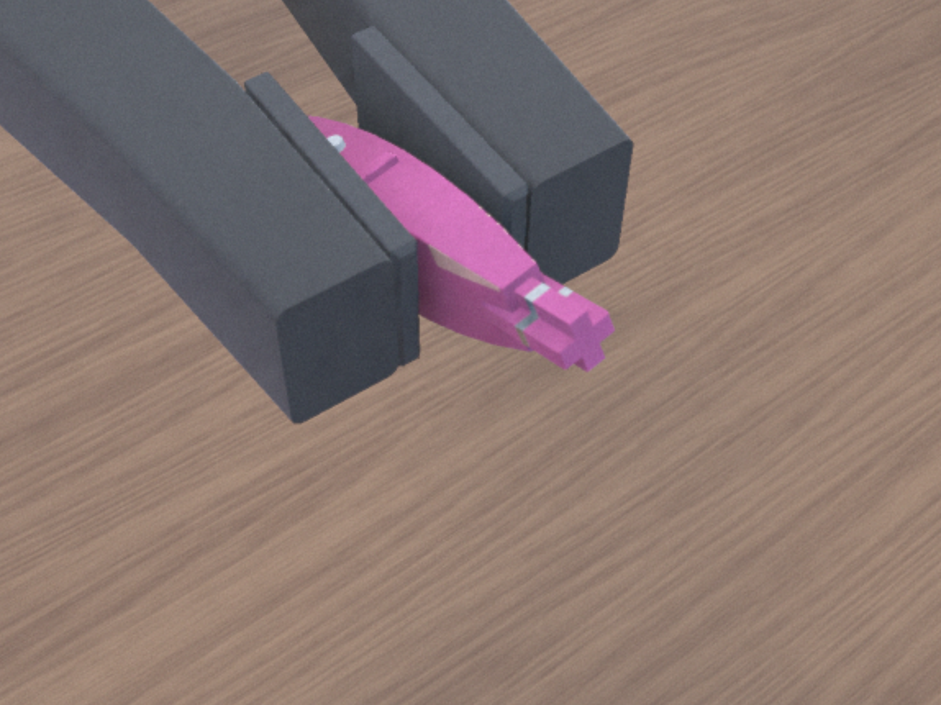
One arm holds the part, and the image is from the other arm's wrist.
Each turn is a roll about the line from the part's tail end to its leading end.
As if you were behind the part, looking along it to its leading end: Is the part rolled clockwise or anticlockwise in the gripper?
clockwise
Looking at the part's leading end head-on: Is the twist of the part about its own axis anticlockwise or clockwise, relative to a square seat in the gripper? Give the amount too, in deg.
anticlockwise, 10°
